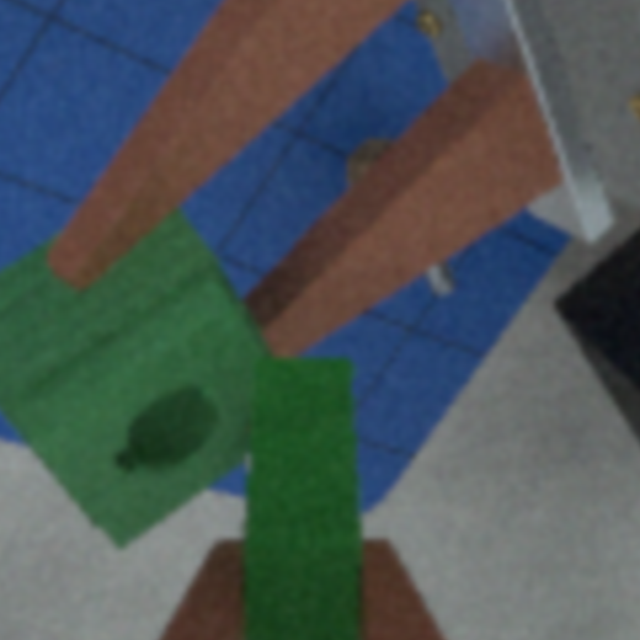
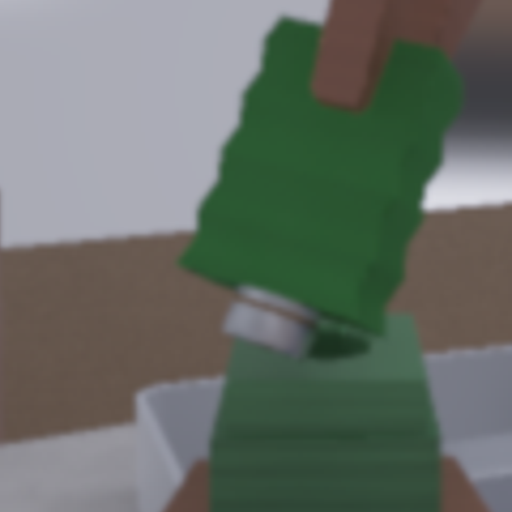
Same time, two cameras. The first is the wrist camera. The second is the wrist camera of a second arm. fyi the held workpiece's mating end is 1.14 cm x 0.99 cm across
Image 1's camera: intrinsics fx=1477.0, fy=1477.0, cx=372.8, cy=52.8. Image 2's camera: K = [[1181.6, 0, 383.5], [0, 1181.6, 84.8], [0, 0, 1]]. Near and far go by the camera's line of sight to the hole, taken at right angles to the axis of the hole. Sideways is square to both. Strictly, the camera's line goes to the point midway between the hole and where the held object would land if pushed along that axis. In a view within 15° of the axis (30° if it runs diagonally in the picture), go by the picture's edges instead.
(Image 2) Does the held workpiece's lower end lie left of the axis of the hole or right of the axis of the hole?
Left
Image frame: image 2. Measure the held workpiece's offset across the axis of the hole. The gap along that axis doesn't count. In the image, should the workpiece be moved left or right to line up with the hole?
Right
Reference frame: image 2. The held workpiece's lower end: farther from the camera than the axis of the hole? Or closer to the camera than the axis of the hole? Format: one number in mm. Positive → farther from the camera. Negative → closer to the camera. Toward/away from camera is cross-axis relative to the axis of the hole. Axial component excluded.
-12.6
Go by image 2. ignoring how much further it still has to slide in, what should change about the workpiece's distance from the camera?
make it farther
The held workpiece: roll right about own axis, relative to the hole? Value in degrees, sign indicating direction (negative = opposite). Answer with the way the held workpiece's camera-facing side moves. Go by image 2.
-25
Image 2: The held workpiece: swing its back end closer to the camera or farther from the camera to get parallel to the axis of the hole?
Closer
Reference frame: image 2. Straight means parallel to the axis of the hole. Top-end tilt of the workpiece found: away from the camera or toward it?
The top end is tilted 21° away from the camera.
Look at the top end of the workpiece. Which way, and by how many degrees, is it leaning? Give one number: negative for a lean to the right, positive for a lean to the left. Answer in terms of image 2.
-20°
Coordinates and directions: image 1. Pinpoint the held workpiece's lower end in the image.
[303, 421]
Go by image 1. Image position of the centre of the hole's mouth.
[174, 431]
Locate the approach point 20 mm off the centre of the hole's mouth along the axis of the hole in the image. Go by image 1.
[248, 552]
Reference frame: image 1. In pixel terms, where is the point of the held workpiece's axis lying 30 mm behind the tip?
[302, 594]
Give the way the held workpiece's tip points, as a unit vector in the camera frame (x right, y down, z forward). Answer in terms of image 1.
[-0.04, -0.33, 0.94]
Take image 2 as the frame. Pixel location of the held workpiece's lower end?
[263, 346]
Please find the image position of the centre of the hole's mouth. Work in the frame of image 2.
[326, 343]
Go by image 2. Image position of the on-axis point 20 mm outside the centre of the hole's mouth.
[327, 182]
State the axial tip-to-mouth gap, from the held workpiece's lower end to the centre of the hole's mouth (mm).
3.8 mm
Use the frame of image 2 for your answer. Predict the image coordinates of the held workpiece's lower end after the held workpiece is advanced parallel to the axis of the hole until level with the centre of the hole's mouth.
[263, 379]
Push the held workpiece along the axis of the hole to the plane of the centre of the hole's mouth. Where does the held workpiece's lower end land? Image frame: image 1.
[288, 400]
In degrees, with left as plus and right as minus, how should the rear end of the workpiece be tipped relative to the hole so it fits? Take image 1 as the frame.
-20°
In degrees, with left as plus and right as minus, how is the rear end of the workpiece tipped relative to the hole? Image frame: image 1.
+20°
